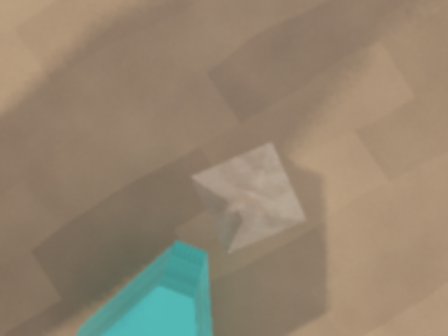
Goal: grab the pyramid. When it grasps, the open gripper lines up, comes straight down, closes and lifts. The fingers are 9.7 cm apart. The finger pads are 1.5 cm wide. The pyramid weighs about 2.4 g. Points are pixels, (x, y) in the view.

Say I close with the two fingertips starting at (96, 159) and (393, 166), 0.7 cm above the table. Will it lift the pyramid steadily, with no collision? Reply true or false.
false
